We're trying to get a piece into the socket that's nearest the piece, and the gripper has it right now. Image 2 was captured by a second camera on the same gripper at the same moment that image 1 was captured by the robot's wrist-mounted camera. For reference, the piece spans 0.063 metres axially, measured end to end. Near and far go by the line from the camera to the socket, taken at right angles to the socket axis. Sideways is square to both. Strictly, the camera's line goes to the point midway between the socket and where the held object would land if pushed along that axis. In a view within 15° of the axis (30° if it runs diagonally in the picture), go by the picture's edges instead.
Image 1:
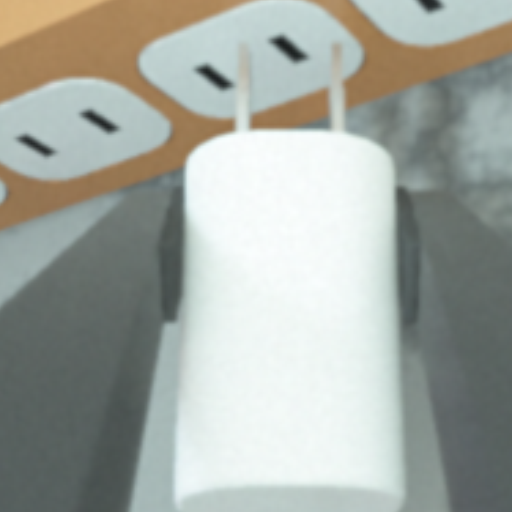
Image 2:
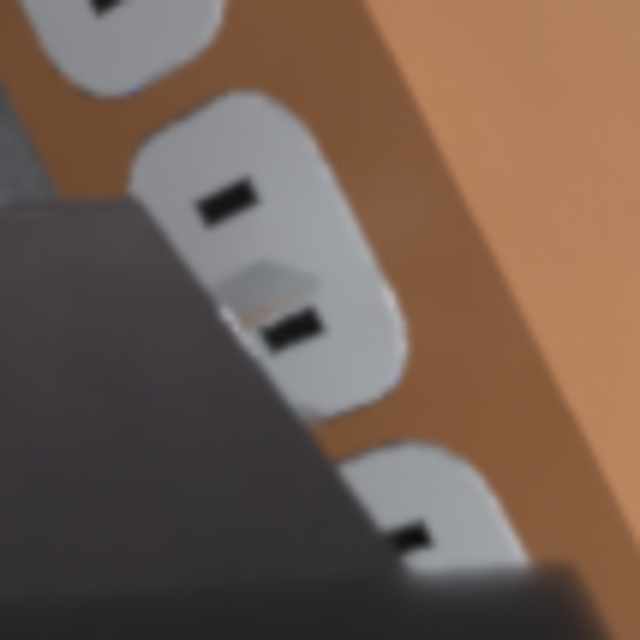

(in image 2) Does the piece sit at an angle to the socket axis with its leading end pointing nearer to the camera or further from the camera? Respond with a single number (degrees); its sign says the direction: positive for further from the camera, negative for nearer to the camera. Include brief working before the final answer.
If it were straight, the piece would be seen about 43° from end-on
It's seen about 43° from end-on
Its back end leans 43 - 43 = 0°
Answer: 0
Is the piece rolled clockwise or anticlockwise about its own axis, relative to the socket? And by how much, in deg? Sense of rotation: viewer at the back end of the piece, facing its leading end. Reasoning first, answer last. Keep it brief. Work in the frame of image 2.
Across its leading end, its midline runs from (293, 266) to (294, 413)
Matched to the socket, that would run from (259, 268) to (328, 413)
So it's rolled about 32° clockwise
Answer: clockwise, 32 degrees
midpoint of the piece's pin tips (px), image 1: (290, 52)
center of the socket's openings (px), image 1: (251, 63)
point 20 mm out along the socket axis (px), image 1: (255, 187)
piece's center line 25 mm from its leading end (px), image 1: (290, 216)
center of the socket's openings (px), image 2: (259, 267)
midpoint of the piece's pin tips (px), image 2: (294, 341)
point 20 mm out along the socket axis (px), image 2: (116, 352)
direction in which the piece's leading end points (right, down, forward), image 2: [0.63, -0.32, 0.70]
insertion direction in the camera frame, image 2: [0.61, -0.36, 0.71]
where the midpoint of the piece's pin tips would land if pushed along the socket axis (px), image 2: (303, 334)
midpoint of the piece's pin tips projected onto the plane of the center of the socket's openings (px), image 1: (289, 44)
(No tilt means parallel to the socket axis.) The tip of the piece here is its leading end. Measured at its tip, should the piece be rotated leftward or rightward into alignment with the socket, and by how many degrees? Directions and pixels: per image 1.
Leftward, 2°
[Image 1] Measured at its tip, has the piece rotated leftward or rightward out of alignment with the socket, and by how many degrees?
Rightward, 2°
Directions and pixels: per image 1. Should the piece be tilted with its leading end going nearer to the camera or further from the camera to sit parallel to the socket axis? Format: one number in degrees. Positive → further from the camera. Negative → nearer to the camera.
2
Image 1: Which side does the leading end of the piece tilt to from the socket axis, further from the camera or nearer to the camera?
nearer
